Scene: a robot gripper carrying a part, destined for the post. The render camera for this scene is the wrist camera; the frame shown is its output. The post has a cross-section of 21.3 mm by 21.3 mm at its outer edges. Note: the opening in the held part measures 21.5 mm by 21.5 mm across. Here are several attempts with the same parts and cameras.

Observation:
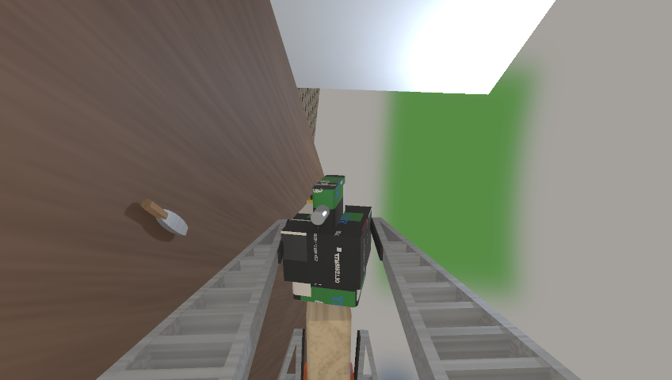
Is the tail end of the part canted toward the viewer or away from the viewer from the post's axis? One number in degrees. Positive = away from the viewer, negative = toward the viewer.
-2
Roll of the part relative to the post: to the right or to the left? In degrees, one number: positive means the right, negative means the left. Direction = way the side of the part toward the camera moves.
-15
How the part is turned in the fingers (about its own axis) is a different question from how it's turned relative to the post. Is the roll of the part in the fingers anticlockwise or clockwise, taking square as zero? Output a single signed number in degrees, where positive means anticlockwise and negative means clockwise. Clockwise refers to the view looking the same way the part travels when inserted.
-14
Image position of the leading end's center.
[331, 285]
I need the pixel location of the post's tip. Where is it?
[328, 306]
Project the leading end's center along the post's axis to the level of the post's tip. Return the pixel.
[331, 305]

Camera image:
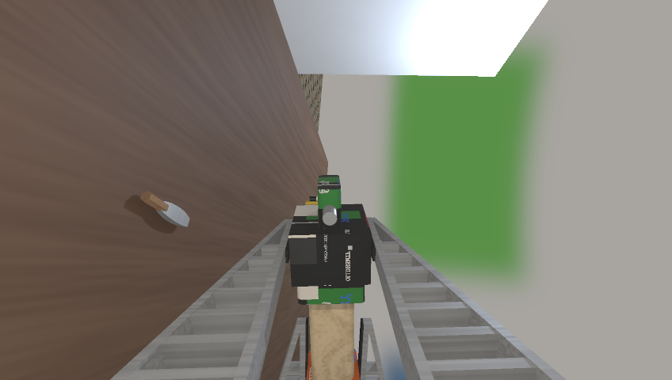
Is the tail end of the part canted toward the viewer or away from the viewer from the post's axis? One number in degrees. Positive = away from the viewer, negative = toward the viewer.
0
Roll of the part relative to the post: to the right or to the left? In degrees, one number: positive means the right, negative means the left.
0
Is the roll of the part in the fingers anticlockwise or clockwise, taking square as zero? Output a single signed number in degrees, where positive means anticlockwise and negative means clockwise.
0
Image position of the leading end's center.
[331, 285]
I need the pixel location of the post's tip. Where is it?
[331, 295]
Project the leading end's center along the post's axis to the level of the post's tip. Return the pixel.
[331, 295]

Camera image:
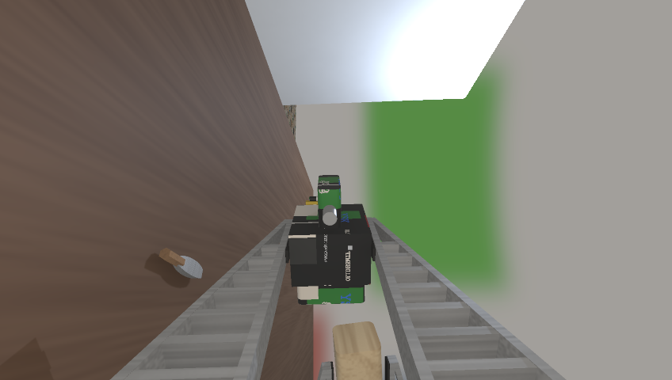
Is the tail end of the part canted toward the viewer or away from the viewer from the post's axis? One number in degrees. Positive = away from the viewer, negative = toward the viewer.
-4
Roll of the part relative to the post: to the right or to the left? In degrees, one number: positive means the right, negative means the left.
-5
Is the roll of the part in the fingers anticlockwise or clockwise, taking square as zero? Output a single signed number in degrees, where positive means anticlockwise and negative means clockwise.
0
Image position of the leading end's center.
[331, 285]
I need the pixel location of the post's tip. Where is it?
[355, 336]
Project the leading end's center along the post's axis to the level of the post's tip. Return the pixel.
[334, 331]

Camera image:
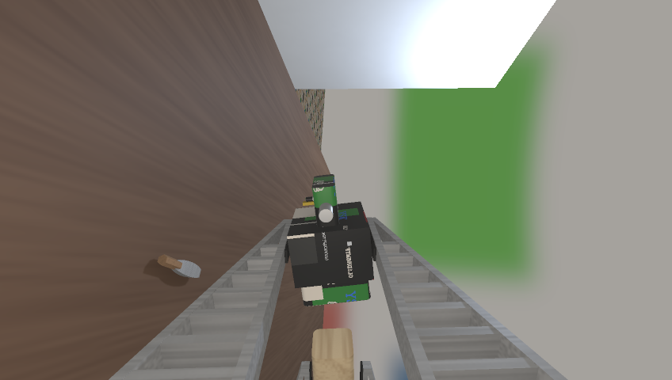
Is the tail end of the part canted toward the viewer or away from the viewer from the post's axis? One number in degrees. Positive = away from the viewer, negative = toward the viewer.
2
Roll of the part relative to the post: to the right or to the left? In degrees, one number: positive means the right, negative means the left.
1
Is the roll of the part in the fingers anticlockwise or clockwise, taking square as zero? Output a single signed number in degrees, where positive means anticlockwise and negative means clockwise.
0
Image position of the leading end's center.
[336, 285]
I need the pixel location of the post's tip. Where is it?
[332, 342]
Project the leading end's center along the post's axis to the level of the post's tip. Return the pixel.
[339, 349]

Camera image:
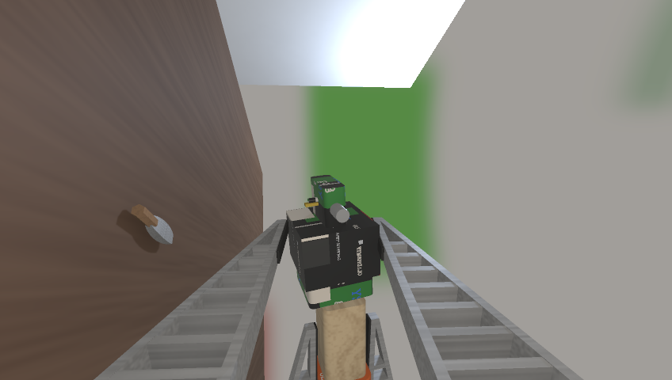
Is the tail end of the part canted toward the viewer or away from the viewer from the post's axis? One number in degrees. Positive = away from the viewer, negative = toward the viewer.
-1
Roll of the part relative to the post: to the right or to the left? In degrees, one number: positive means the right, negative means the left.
2
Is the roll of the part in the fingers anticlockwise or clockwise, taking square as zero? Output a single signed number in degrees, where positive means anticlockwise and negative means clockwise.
17
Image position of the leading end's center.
[333, 285]
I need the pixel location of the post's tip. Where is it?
[339, 295]
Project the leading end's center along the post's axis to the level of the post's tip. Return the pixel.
[333, 296]

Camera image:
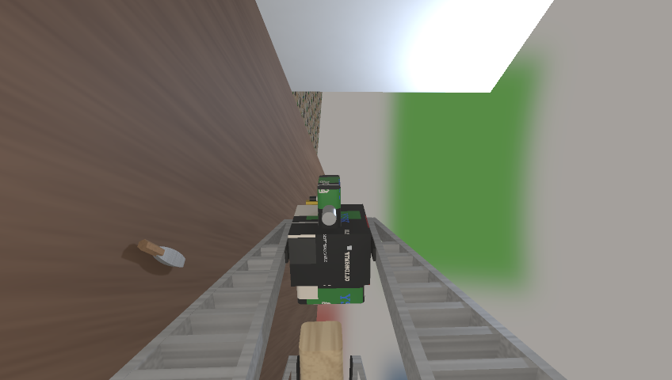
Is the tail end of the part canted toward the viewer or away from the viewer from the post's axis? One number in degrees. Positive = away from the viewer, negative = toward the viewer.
-2
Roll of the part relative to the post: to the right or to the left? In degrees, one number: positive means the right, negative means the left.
-1
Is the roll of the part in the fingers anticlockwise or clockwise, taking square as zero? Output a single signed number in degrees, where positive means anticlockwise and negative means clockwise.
-1
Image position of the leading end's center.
[331, 285]
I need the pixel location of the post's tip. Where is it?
[321, 335]
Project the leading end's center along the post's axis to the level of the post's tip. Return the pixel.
[332, 334]

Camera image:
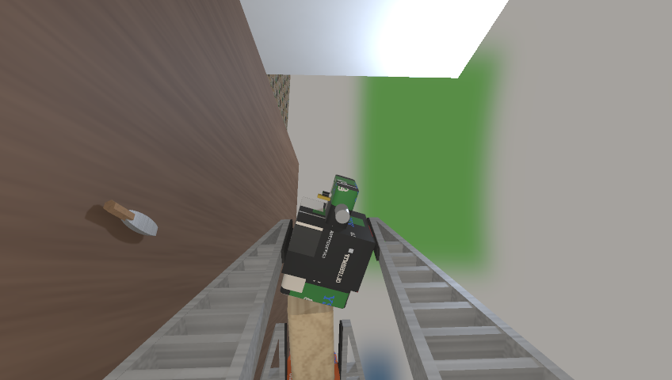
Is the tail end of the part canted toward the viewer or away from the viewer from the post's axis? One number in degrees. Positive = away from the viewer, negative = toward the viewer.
1
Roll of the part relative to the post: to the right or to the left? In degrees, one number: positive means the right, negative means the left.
-5
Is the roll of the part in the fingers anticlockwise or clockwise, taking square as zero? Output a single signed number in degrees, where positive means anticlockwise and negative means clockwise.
0
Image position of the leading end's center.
[313, 283]
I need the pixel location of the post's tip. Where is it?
[309, 299]
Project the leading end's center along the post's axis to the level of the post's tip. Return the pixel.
[314, 299]

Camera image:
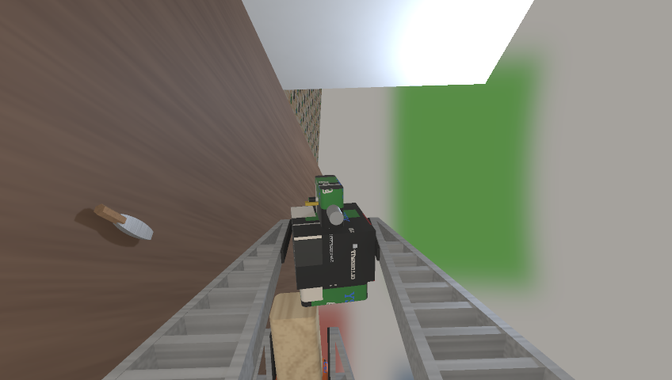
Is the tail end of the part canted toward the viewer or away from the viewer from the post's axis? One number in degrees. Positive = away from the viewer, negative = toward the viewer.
-3
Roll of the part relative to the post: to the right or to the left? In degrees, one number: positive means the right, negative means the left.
8
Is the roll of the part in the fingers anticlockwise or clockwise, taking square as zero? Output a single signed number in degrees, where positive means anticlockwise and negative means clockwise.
8
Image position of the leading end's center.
[330, 285]
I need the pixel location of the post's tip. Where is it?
[294, 304]
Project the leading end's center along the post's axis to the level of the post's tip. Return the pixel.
[331, 298]
